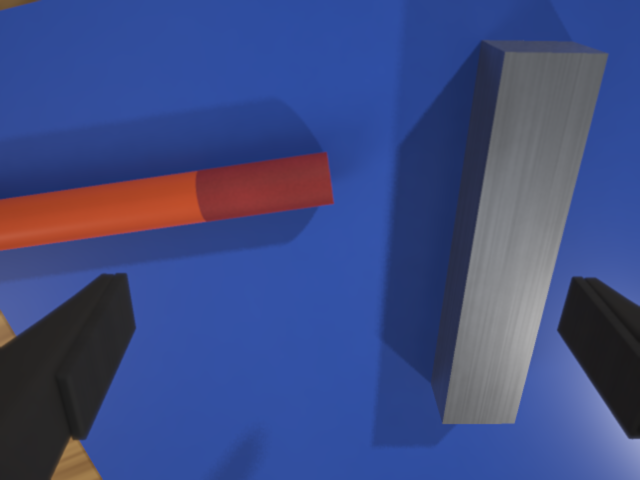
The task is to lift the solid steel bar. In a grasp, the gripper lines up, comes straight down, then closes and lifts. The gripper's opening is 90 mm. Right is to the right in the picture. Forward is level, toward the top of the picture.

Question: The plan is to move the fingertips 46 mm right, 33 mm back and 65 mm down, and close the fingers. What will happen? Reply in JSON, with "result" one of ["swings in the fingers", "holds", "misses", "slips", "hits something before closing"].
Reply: {"result": "holds"}

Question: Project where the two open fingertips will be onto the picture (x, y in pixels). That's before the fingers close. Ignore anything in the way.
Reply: (336, 273) and (596, 275)

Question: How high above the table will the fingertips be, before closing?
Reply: 7 mm

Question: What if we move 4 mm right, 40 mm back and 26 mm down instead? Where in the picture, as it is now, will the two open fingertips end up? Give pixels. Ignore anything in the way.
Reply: (195, 363) and (509, 364)

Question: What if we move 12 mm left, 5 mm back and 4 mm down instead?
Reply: (84, 311) and (496, 313)
